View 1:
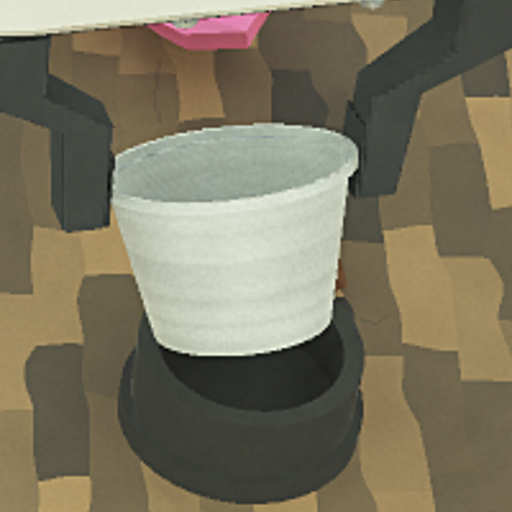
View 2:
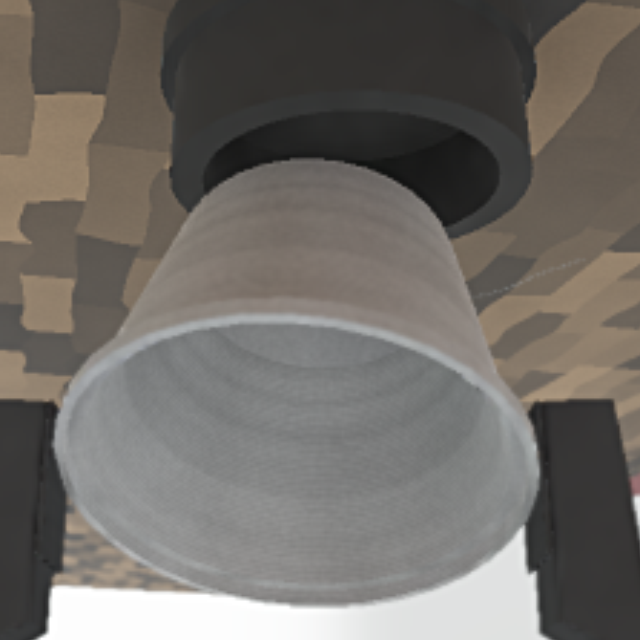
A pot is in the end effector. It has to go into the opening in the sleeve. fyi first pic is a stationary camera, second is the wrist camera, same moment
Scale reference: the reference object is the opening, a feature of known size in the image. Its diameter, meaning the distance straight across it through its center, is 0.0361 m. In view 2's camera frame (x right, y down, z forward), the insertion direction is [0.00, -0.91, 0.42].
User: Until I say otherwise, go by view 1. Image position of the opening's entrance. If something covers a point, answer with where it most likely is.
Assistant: (251, 345)
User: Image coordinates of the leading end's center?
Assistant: (242, 324)
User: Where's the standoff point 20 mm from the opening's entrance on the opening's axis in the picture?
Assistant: (265, 269)
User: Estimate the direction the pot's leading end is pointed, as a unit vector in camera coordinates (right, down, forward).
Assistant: [0.14, 0.92, 0.37]
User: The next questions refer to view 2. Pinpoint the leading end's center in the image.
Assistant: (315, 272)
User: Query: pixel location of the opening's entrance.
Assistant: (351, 185)
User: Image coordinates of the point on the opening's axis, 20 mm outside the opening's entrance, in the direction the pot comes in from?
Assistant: (355, 343)
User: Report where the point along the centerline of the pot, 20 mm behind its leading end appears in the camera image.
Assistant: (302, 397)
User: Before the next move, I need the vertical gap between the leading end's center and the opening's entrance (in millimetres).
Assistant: 9.8
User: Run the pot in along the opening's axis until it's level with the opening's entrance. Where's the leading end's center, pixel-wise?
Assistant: (314, 199)
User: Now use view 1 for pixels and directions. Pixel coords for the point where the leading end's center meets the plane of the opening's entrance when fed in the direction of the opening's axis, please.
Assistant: (235, 361)
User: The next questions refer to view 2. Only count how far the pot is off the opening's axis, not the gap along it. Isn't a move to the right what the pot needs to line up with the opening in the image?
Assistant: Yes
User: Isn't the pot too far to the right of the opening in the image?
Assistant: No
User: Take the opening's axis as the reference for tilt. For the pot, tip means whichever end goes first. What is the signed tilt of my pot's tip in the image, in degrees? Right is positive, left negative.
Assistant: 4°
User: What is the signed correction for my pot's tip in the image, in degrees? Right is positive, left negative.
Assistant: -4°
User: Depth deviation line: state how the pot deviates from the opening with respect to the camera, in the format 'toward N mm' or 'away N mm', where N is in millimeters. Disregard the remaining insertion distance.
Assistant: away 3.5 mm
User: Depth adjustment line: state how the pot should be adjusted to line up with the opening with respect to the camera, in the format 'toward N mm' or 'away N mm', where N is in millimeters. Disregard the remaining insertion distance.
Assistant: toward 3.5 mm
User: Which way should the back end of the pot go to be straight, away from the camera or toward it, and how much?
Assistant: Away from the camera, 26 degrees.
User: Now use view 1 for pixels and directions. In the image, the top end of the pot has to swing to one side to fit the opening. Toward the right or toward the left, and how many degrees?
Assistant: Toward the right, 15°
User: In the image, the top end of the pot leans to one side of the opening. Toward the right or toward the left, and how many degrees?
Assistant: Toward the left, 15°
